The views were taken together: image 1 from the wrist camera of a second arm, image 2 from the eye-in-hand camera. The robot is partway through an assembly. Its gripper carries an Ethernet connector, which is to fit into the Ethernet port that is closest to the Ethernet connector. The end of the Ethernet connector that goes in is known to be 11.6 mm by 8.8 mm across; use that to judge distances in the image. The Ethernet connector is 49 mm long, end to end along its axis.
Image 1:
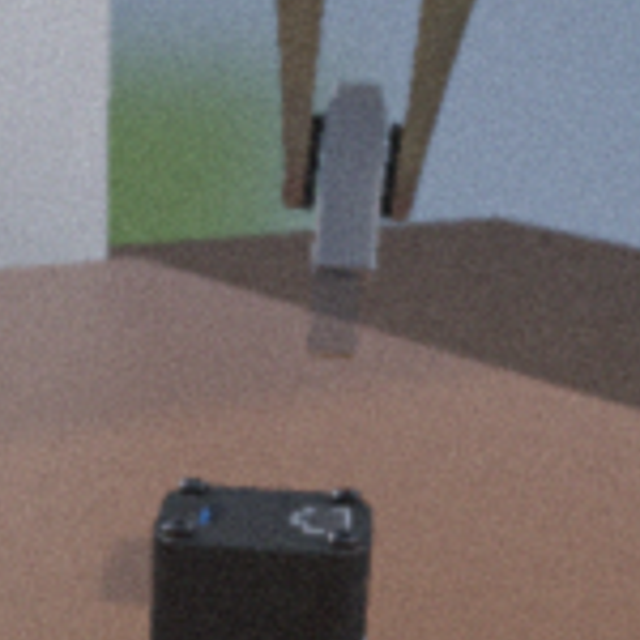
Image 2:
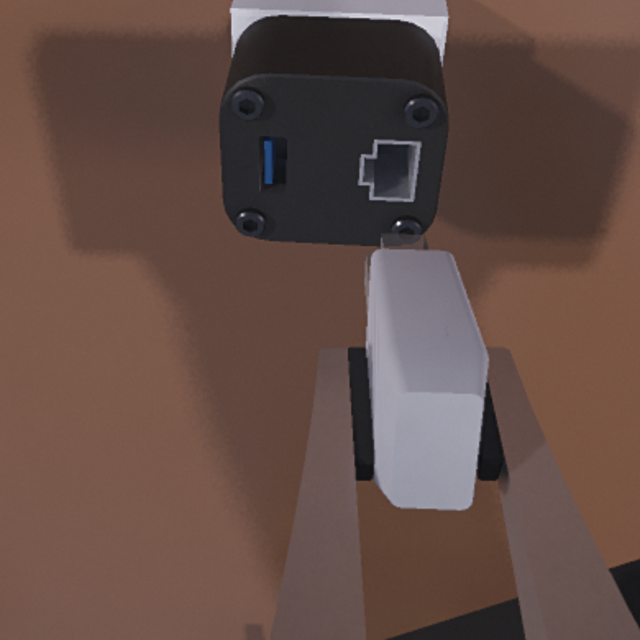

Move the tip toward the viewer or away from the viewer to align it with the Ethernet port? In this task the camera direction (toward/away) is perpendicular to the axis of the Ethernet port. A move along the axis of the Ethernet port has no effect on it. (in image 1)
Toward

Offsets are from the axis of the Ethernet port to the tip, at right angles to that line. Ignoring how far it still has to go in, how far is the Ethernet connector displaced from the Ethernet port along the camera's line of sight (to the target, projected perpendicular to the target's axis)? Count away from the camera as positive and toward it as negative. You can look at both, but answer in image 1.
+3 mm

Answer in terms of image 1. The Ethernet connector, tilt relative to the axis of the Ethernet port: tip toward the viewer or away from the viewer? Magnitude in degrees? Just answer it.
Toward, 18°

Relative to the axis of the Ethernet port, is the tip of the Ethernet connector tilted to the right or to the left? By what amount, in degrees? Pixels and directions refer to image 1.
Left, 1°
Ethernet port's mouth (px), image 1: (326, 520)
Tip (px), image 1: (336, 356)
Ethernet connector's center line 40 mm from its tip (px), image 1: (353, 141)
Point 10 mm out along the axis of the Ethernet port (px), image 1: (329, 470)
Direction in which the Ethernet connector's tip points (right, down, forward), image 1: [-0.08, 1.00, 0.05]
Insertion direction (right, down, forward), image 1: [-0.05, 0.93, 0.36]
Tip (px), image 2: (400, 268)
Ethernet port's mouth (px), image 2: (394, 171)
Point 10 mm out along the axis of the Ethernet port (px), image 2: (395, 203)
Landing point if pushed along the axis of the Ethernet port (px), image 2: (395, 156)
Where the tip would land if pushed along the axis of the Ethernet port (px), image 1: (326, 515)
